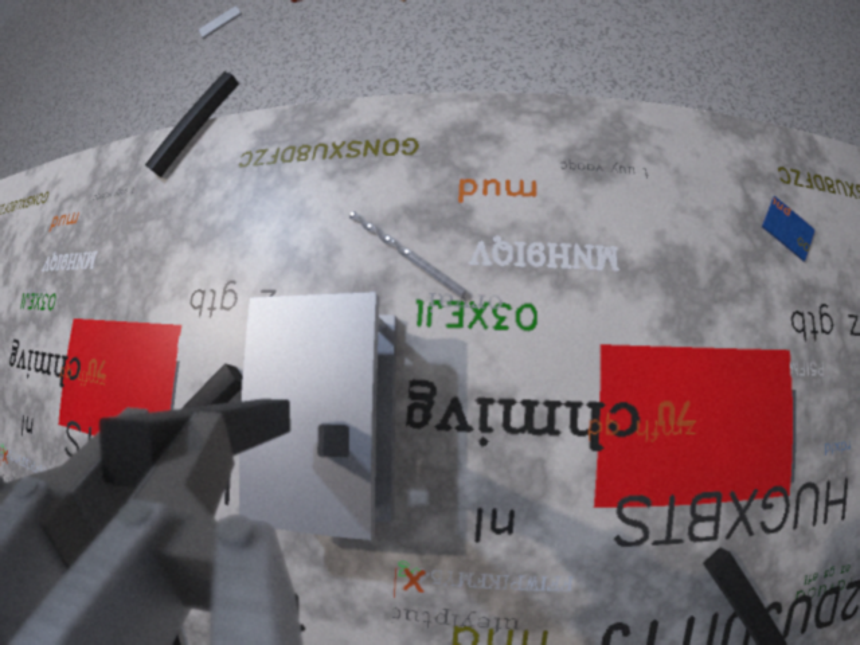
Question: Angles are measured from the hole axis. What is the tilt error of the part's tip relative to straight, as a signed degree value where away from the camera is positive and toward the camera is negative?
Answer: +9°
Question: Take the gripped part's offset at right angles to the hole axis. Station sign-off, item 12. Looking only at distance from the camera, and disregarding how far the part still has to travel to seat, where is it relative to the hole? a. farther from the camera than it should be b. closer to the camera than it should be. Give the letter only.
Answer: a
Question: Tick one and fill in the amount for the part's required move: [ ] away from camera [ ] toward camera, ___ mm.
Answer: Toward camera, 14.7 mm
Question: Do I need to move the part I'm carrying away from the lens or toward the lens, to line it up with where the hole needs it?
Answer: I need to move it toward the lens.
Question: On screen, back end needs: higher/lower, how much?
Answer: Higher, 7°
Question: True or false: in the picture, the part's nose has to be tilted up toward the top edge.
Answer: False
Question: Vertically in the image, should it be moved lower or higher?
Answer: Lower
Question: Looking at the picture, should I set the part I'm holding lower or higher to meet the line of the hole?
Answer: lower
